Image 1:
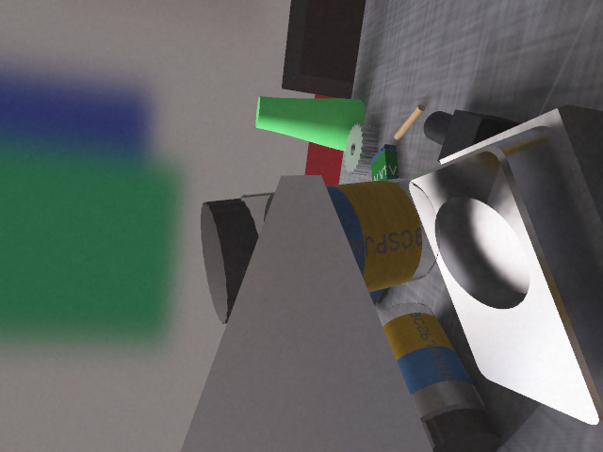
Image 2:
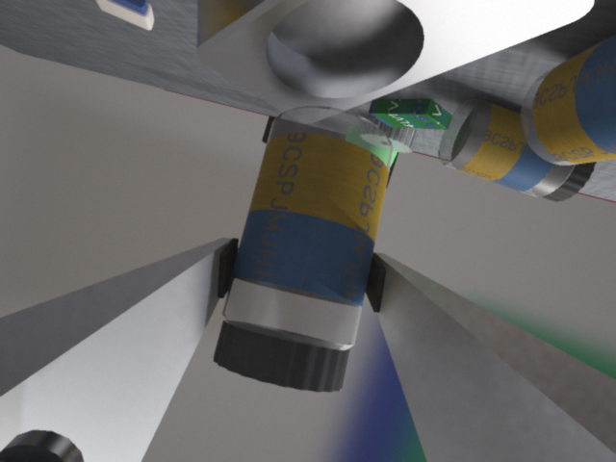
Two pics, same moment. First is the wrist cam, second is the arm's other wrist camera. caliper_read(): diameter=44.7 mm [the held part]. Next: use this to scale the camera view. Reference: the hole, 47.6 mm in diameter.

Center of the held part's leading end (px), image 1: (405, 229)
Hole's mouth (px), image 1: (475, 253)
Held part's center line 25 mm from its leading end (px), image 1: (356, 237)
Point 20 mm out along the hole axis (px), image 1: (434, 272)
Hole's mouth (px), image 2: (344, 55)
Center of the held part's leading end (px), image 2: (332, 137)
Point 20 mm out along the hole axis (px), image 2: (347, 115)
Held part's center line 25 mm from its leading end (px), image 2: (317, 201)
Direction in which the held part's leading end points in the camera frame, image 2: [0.22, -0.96, 0.18]
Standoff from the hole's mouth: 14.8 mm
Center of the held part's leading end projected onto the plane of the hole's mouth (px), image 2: (331, 100)
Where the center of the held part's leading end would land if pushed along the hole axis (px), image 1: (432, 217)

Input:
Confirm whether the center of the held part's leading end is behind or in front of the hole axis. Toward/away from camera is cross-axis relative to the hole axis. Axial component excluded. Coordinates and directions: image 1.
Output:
Behind

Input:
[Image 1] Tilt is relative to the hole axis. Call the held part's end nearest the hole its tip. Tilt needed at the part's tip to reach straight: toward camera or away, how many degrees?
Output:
Toward, 11.4°

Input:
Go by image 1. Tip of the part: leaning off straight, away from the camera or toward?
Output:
Away

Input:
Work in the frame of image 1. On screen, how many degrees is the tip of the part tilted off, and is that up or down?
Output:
9.7°, down

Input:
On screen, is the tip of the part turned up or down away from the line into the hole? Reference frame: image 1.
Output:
down

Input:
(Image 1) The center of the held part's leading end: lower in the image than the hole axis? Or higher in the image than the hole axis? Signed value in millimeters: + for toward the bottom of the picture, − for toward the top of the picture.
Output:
-20.6

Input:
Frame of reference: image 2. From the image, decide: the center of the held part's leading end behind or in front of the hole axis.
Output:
Behind
